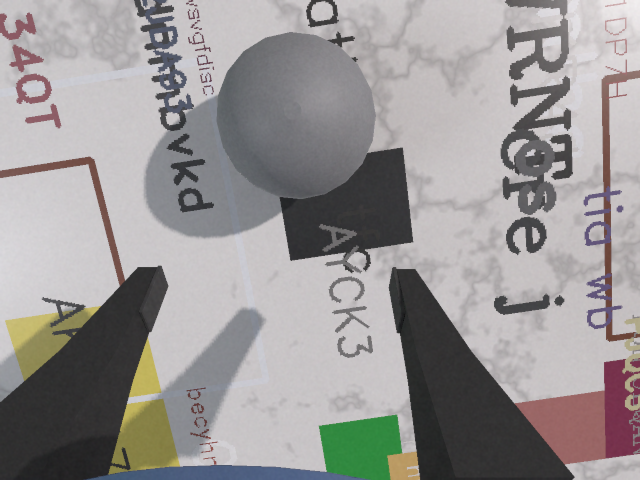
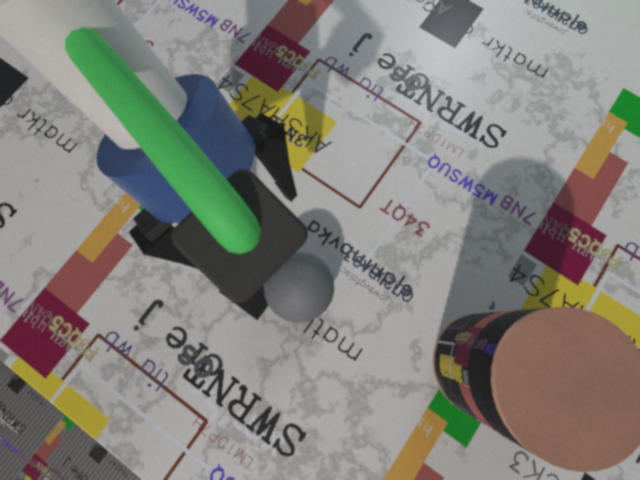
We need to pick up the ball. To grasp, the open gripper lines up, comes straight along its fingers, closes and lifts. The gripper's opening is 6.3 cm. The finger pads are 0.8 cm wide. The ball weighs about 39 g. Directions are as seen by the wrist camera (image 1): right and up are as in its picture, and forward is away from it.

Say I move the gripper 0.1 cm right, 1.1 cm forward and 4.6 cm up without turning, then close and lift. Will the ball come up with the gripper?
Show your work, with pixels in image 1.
Open fingertips: (182, 122) and (386, 125)
Their height above the table: 3.0 cm
Way in: clear.
The fingers overlap it by 2.0 cm from their tips.
Width at the pads: 4.7 cm
Once gripped, the pads press on it about 15° from head-on.
Weight: about 39 g
Center of mass: (296, 120)
The pads can hold that.
Answer: Yes.
